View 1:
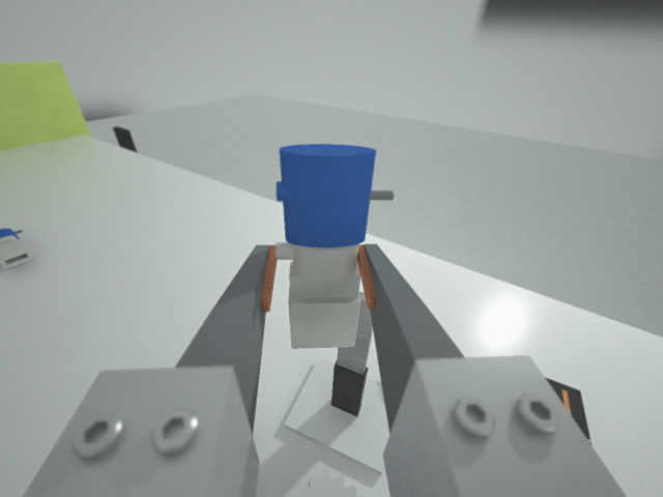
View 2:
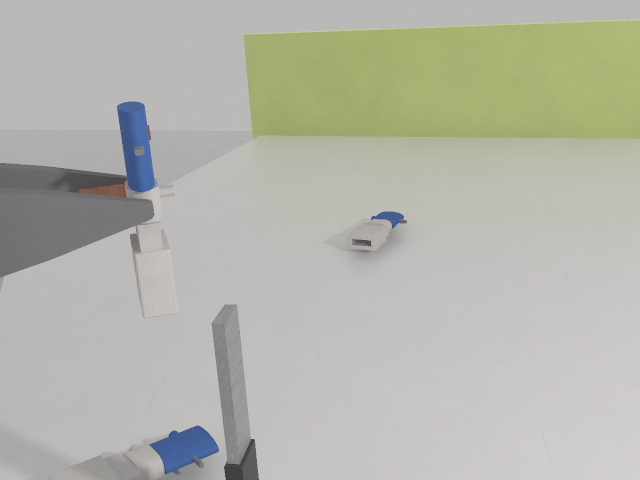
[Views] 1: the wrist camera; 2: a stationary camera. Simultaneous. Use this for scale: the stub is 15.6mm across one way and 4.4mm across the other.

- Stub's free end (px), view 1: x=360, y=295
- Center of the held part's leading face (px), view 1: x=322, y=334
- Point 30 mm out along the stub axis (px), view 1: x=368, y=239
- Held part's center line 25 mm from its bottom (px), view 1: x=324, y=286
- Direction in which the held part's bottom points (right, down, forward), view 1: [-0.04, 0.81, 0.59]
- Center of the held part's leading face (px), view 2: x=158, y=303
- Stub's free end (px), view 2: x=224, y=313
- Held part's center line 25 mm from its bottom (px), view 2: x=148, y=236
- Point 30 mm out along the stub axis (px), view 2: x=215, y=229
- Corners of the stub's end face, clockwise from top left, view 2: x=224, y=304, x=237, y=304, x=224, y=323, x=211, y=323
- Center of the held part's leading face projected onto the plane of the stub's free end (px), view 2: x=158, y=304
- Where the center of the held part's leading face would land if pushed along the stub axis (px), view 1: x=322, y=335

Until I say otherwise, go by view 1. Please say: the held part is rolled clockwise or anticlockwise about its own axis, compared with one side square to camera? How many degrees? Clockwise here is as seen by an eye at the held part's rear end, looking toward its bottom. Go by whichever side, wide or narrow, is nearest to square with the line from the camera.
4 deg anticlockwise

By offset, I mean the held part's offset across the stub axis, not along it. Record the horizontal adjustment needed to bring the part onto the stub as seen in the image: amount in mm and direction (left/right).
13.9 mm right

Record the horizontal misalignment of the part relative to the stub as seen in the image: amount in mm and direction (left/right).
13.9 mm left

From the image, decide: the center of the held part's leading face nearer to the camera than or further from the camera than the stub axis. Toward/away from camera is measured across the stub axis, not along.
Nearer

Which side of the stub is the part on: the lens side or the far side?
the lens side

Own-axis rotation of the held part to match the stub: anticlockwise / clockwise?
Clockwise

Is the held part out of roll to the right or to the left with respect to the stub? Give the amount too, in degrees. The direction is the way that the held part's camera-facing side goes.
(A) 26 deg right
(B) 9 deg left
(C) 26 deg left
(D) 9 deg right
A

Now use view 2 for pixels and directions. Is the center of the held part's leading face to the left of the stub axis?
Yes

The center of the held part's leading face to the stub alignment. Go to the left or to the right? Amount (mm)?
22.2 mm right
